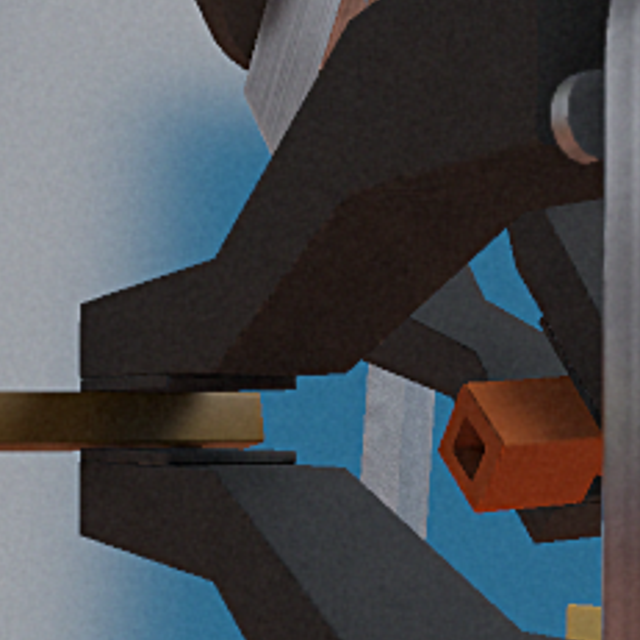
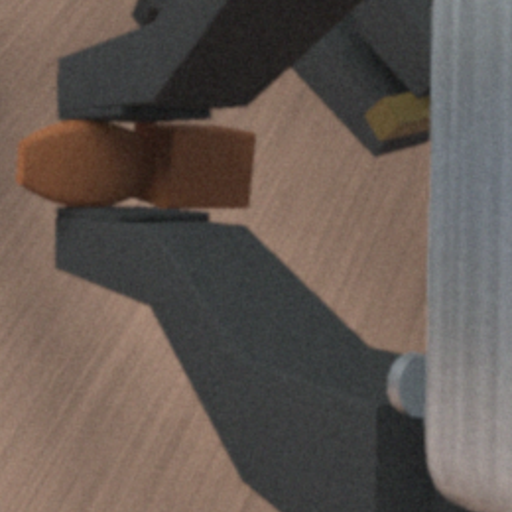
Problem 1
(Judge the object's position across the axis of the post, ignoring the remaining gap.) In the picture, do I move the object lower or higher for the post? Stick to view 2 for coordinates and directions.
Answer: Move it higher in the picture.
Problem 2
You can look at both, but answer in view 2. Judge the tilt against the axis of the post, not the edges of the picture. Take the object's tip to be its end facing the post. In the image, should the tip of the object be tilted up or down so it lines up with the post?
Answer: up
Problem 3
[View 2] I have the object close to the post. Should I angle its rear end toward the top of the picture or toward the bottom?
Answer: Bottom
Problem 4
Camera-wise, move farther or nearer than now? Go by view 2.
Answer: Nearer
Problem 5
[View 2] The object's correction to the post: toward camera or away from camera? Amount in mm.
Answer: Toward camera, 3 mm.
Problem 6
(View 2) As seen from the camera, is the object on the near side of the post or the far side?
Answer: far
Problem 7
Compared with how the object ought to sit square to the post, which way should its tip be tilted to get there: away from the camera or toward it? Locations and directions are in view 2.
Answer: Away from the camera
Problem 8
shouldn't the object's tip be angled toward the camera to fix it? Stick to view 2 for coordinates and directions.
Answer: no
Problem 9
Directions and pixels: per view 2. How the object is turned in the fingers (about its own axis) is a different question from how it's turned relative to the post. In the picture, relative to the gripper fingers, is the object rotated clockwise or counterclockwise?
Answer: It's rotated clockwise.
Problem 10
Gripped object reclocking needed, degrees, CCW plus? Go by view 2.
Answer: +7°
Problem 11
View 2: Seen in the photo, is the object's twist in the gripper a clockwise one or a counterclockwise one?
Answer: It's a clockwise twist.
